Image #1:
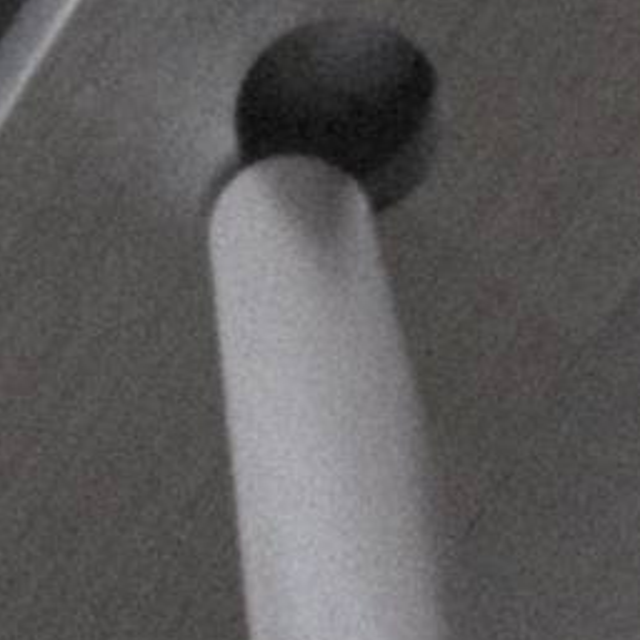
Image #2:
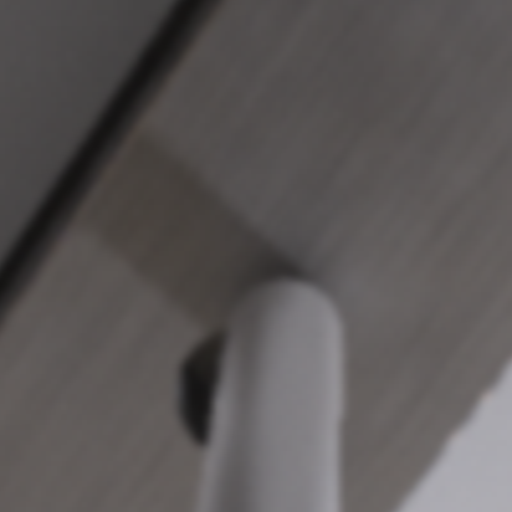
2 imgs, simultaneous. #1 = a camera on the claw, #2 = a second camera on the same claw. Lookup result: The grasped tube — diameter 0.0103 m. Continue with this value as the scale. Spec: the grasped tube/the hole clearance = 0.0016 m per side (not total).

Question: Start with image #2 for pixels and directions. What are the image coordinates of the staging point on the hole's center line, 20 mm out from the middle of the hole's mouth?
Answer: [238, 471]

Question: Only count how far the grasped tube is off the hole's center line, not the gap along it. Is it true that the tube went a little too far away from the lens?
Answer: No

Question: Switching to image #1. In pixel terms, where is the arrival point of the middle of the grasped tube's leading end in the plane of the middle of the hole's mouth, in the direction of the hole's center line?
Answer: [289, 221]

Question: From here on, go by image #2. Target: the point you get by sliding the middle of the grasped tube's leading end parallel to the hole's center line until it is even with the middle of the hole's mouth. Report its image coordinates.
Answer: [285, 328]

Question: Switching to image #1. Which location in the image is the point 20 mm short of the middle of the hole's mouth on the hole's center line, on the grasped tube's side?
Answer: [370, 234]

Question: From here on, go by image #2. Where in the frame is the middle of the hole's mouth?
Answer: [246, 395]

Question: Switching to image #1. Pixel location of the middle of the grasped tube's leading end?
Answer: [291, 232]

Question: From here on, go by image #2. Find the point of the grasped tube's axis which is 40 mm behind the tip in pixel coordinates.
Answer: [271, 471]

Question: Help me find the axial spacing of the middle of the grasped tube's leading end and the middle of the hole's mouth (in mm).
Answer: 1.9 mm

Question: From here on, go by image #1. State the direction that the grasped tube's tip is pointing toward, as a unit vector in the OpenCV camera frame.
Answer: [-0.01, -0.25, 0.97]

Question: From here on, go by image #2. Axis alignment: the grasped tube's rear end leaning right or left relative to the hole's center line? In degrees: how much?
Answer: 0 degrees

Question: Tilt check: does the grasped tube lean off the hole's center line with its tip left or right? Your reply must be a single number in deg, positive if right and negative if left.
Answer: 0

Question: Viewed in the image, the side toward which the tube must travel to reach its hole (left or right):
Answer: Left

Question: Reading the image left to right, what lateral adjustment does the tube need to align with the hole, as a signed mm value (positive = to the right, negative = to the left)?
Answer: -3.0 mm

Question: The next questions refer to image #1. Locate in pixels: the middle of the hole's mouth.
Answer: [340, 119]

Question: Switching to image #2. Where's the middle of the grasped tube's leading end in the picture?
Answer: [284, 334]

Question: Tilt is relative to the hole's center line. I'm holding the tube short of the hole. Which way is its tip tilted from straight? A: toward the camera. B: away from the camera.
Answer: B

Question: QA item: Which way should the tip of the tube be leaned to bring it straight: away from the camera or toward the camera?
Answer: The tip should be leaned 2° toward the camera.

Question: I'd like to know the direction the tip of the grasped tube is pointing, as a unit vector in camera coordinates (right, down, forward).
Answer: [0.02, -0.37, 0.93]

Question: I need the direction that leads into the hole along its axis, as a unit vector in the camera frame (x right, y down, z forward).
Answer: [0.02, -0.41, 0.91]
